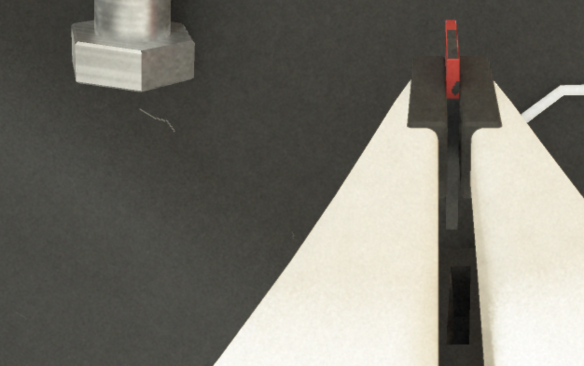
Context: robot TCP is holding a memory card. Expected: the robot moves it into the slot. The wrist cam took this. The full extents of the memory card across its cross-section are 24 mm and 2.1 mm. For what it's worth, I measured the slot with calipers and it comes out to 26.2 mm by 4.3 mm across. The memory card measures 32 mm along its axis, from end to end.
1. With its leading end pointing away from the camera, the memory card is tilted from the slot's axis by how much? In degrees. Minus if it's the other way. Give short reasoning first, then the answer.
Leading end at (450, 197)
30 mm back along its center line: (451, 48)
If it were straight, that would be at (440, 47)
The difference has a component of 1.4 px towards the camera
At about 1.54 px/mm, that's 1.4 / 1.54 = 0.9 mm
Its rear end leans asin(0.9 / 30) = 2° that way, so its leading end points away from the camera
Answer: 2
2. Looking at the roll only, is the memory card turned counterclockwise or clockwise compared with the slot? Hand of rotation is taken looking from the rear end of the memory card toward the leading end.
Counterclockwise
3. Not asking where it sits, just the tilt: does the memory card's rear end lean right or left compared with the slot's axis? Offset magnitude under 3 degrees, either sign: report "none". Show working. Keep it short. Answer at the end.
Leading end at (450, 197)
30 mm back along its center line: (451, 48)
If it were straight, that would be at (440, 47)
The difference has a component of 11.4 px right
At about 5.57 px/mm, that's 11.4 / 5.57 = 2.0 mm
Its rear end leans asin(2.0 / 30) = 4° that way, so its leading end points left
Answer: Right
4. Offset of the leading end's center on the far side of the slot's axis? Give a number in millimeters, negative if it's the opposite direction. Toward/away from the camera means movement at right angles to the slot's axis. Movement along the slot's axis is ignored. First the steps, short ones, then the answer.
Leading end at (450, 197), slot at (459, 302)
Gap along the axis ≈ 22.1 mm
Pushed straight in, it lands at (457, 295)
Its miss has a component of 6.7 px away from the camera
Scale that way ≈ 2.93 px/mm
Offset = 6.7 / 2.93 = 2.3 mm
Answer: 2.3
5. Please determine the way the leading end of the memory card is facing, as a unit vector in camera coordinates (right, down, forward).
[0.00, 0.94, 0.35]
